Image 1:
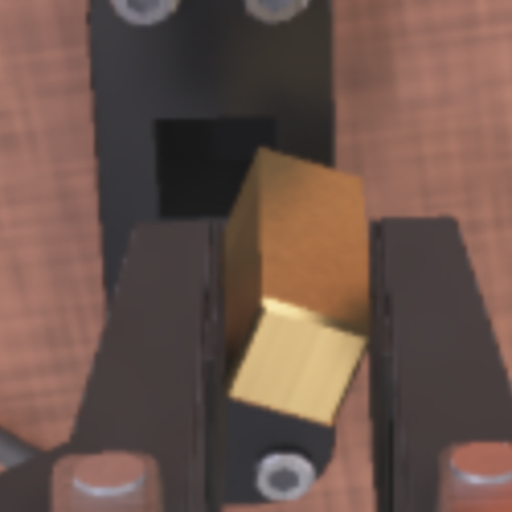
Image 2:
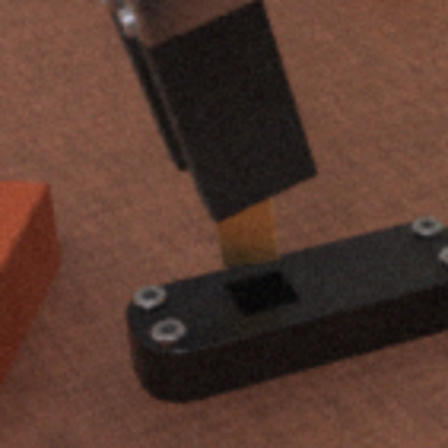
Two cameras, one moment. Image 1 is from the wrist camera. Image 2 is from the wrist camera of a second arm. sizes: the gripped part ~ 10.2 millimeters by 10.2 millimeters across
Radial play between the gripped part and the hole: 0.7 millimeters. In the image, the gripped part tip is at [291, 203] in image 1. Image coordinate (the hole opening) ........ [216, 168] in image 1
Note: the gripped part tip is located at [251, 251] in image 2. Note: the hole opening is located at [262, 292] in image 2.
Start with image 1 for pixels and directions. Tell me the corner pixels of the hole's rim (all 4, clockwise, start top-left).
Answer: [153, 119], [276, 116], [278, 216], [158, 219]
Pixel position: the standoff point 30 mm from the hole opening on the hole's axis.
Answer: [207, 380]
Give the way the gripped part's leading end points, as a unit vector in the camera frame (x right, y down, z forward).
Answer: [-0.07, -0.35, 0.93]
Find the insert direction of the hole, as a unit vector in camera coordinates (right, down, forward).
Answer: [-0.05, -0.43, 0.90]
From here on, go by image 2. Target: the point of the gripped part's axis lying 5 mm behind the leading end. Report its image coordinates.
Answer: [247, 229]
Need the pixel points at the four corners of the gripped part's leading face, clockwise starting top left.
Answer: [229, 241], [274, 236], [274, 262], [227, 267]
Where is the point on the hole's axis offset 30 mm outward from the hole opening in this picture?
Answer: [253, 153]
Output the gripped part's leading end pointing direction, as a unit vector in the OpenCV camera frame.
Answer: [0.11, 0.85, 0.52]
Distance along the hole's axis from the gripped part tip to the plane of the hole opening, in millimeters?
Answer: 5.0 mm
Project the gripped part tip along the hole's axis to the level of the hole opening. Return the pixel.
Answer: [252, 273]
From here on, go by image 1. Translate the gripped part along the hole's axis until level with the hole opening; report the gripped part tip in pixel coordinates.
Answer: [291, 172]
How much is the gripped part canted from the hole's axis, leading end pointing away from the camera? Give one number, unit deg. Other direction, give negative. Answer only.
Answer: 4
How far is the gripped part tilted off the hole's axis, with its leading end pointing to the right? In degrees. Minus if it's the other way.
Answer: -1
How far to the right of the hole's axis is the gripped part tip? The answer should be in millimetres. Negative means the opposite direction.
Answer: 7.2
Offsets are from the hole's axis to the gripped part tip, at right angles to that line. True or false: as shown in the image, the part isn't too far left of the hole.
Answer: True
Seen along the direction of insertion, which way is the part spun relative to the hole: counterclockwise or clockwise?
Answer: It's spun clockwise.
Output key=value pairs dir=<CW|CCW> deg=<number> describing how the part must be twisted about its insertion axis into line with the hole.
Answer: dir=CCW deg=21
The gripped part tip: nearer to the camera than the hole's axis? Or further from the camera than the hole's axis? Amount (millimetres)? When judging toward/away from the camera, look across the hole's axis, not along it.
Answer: further, 0.5 mm
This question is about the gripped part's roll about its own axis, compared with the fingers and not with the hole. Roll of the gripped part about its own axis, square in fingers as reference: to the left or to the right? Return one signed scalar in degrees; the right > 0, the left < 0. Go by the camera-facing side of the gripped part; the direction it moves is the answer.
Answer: 21
